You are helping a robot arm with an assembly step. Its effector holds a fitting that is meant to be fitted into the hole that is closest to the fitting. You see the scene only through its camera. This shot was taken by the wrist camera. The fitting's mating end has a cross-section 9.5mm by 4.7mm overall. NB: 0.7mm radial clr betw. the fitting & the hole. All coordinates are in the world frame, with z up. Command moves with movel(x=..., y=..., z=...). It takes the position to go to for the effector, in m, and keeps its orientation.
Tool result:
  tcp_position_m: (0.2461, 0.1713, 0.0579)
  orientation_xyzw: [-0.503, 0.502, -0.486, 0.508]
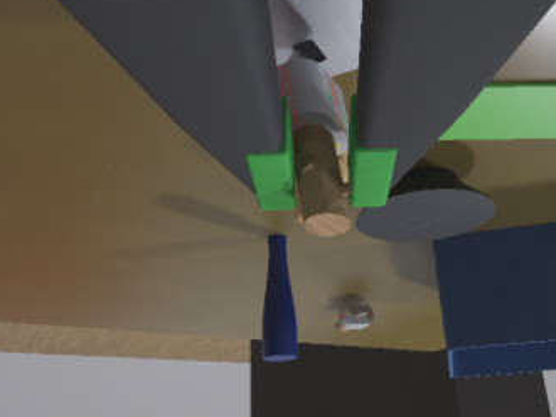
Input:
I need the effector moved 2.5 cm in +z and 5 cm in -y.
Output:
movel(x=0.2461, y=0.1213, z=0.0829)
